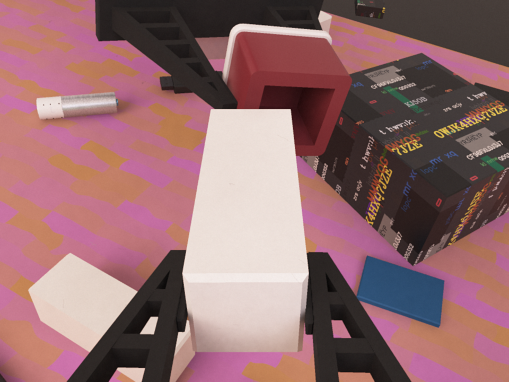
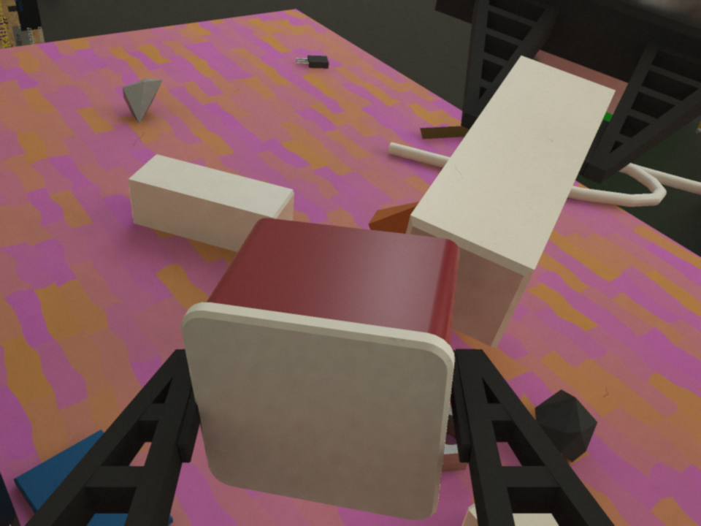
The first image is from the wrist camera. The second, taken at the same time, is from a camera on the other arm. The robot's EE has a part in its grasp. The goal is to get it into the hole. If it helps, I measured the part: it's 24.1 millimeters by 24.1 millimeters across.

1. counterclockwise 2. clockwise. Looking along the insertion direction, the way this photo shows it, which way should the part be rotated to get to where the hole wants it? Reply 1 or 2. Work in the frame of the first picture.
2
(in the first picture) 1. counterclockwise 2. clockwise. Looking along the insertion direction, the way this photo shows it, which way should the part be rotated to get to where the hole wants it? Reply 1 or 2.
2
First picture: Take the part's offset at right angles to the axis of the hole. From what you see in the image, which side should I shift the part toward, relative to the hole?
The right
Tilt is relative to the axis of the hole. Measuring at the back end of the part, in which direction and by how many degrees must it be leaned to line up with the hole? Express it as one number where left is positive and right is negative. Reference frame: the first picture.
-9°
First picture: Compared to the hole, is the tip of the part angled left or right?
Right.
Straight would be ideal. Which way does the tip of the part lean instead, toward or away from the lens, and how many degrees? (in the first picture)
Away from the lens, 14°
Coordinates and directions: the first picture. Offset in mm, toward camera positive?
7.1 mm
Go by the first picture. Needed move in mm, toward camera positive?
-7.1 mm
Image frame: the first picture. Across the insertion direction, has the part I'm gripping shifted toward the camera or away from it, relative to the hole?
It has shifted toward the camera.
